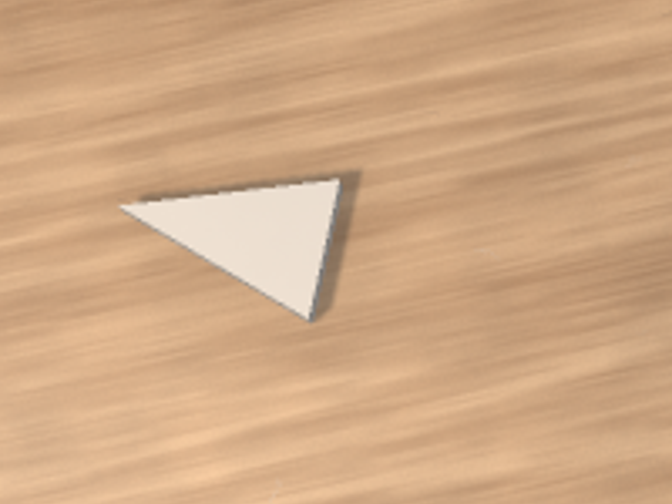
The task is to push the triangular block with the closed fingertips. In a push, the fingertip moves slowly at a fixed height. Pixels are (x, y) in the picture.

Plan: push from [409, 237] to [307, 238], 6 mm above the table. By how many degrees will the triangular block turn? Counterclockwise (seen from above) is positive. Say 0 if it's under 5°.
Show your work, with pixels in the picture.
In the picture, it goes mostly left.
The center of mass is at [258, 238].
The push's line passes through the center of mass.
Pushing left, through the center of mass, slides it with almost no turn.
Answer: 0
